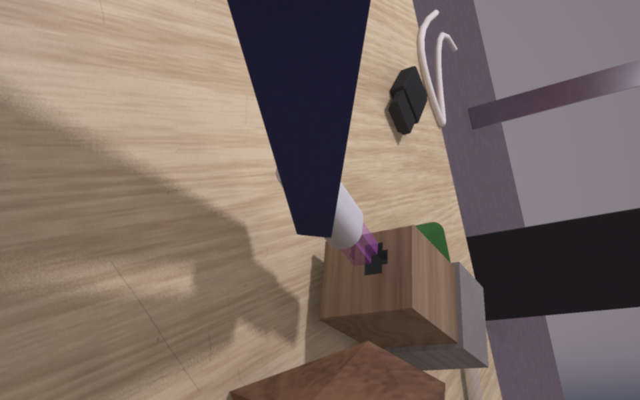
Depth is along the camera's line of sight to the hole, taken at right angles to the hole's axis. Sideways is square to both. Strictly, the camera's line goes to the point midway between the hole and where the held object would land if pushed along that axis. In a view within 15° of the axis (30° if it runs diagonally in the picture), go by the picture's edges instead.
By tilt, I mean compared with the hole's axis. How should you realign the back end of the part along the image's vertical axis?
Tilt it down
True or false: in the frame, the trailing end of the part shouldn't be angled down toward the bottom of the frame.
False
